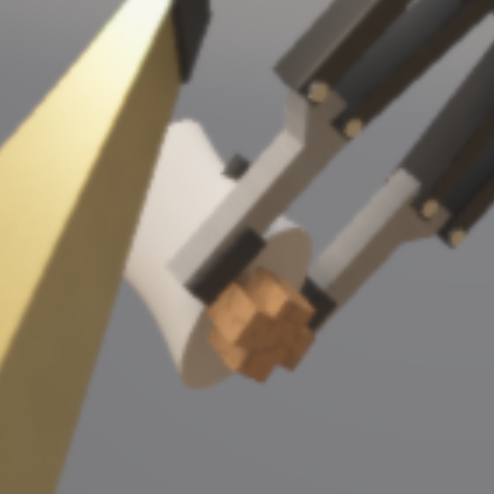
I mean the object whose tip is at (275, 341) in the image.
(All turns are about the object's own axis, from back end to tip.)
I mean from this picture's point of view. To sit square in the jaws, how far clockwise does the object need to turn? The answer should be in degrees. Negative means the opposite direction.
+9
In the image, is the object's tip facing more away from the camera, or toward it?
Toward
